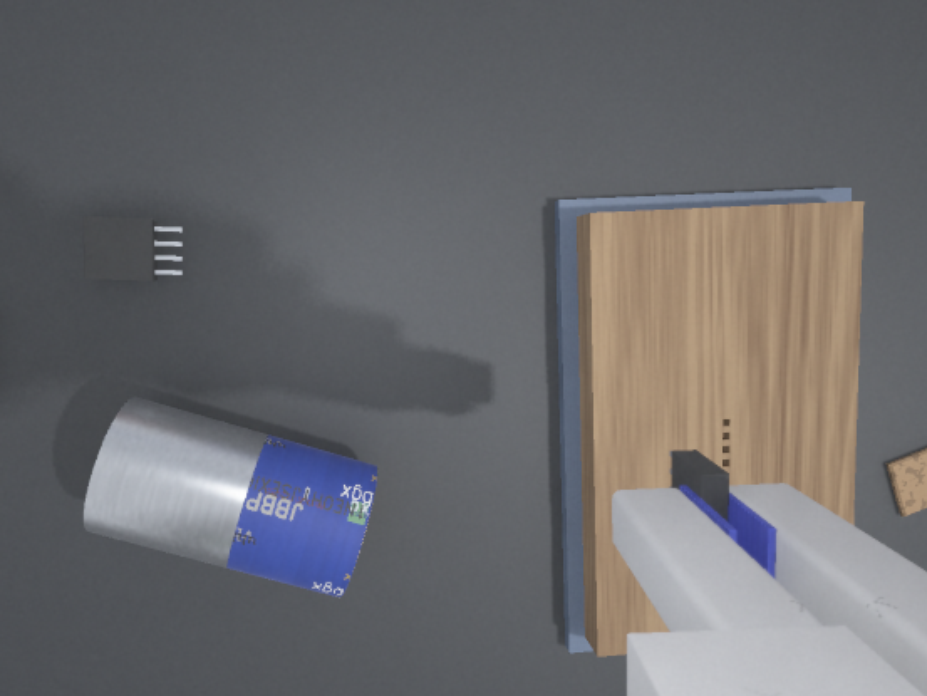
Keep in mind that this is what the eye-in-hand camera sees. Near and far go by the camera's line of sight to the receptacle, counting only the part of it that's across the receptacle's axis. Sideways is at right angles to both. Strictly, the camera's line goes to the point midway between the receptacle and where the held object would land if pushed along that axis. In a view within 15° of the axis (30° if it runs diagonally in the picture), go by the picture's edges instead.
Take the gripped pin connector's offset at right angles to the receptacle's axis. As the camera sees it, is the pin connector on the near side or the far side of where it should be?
the near side
